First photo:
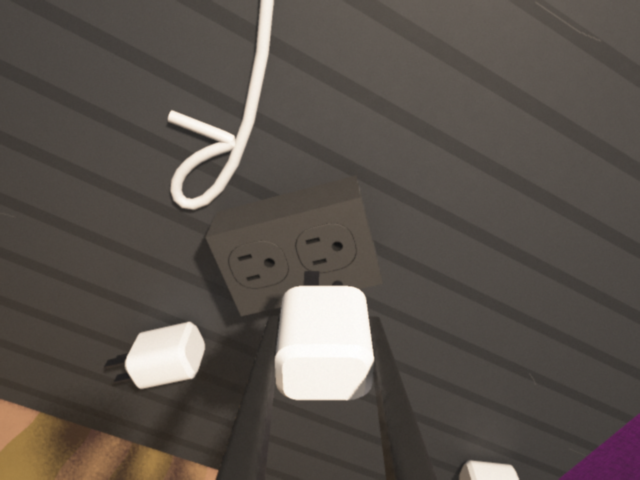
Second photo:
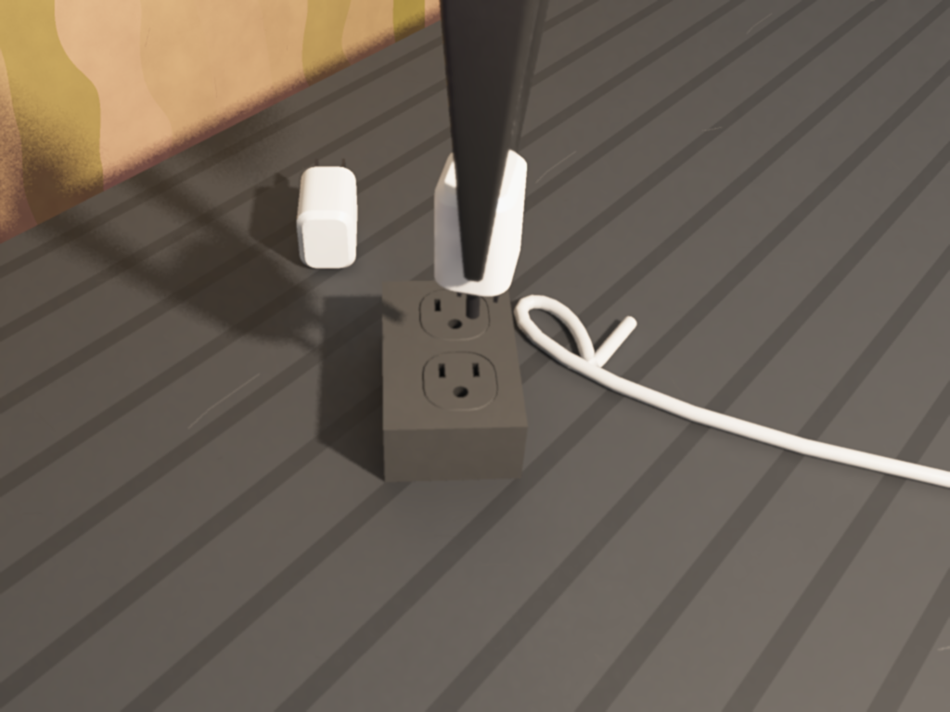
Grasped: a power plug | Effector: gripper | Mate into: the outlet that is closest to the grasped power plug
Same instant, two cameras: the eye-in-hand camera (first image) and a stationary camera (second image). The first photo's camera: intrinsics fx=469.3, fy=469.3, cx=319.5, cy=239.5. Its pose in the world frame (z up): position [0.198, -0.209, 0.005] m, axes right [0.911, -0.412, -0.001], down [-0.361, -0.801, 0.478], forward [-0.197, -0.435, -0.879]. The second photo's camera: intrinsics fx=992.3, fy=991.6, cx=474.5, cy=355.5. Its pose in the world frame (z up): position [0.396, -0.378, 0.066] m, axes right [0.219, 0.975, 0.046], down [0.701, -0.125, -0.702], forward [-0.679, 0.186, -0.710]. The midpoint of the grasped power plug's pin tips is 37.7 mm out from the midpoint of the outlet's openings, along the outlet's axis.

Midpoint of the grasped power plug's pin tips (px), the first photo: [323, 284]
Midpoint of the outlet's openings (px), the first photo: [326, 249]
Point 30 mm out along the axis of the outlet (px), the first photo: [326, 282]
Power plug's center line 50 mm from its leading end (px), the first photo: [324, 369]
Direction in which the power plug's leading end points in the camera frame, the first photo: [0.00, -0.49, 0.87]
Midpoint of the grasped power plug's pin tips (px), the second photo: [475, 304]
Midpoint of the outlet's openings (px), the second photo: [459, 380]
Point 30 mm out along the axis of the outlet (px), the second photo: [462, 321]
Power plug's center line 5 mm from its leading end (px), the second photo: [476, 293]
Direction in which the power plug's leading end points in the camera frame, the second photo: [-0.03, 0.71, 0.71]
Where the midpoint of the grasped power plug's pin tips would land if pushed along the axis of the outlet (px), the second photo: [471, 379]
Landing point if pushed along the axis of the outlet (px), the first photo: [323, 242]
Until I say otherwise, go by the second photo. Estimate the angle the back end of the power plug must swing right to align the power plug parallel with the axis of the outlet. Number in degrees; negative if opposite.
1
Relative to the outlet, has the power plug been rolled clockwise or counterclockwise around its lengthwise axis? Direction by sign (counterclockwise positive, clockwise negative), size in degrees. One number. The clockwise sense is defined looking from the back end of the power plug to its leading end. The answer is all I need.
-16
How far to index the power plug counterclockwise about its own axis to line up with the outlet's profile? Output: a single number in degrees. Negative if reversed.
16
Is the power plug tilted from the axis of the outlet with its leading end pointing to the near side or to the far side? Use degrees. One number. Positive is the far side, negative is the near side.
0
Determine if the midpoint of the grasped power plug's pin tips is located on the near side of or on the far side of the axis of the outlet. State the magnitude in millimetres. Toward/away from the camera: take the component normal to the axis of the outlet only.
Far side, 0.6 mm
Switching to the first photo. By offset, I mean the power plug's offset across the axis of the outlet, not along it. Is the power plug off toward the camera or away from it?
toward
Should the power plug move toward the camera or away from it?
away
